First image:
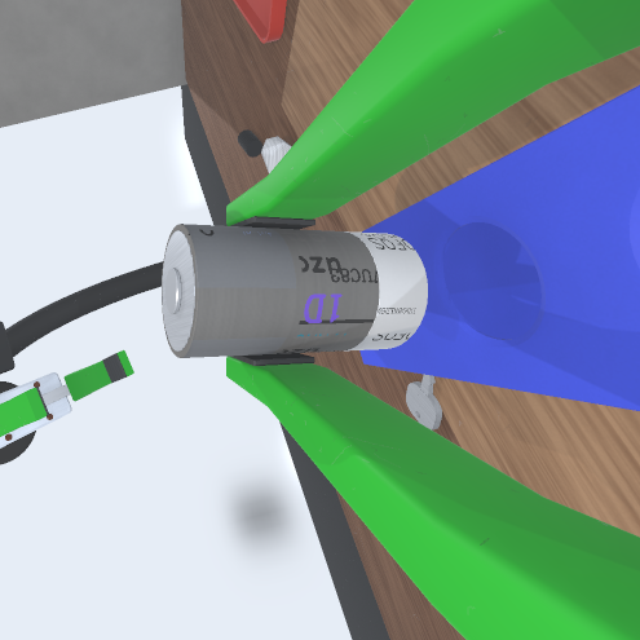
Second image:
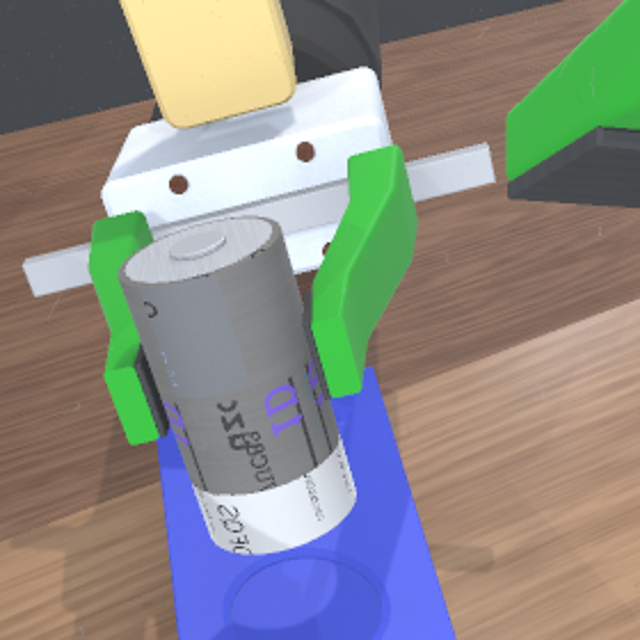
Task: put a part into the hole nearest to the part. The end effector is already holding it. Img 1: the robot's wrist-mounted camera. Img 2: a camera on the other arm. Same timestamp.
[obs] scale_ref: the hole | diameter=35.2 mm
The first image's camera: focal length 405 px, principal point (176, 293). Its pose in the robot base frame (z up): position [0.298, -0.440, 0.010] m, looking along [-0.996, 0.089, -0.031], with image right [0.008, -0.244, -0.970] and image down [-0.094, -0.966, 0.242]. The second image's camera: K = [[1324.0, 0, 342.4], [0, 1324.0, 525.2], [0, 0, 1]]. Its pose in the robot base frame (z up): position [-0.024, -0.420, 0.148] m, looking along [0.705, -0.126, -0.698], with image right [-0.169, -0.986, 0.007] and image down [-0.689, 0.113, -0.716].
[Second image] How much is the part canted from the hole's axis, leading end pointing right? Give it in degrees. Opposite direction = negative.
14
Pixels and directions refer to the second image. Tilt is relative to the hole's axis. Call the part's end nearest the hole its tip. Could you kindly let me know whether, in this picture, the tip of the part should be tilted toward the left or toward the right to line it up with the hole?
The tip should be tilted toward the left.
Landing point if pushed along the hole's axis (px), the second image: (286, 605)
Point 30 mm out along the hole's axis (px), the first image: (383, 306)
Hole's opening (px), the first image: (480, 282)
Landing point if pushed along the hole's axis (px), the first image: (479, 266)
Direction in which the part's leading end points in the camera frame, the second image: [0.24, 0.83, 0.50]
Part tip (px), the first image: (379, 291)
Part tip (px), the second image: (282, 511)
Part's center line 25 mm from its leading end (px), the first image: (303, 291)
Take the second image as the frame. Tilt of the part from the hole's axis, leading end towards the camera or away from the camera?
Towards
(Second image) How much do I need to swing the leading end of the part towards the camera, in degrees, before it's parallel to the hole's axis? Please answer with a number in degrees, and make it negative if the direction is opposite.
-14
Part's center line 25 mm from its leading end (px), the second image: (250, 411)
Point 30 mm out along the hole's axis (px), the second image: (304, 514)
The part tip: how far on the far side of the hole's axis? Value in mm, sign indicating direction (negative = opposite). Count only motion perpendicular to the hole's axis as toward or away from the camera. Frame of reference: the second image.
0.6
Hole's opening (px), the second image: (306, 607)
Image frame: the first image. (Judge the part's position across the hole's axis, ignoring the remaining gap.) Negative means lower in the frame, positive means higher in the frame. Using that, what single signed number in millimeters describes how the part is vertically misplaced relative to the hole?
+4.6 mm
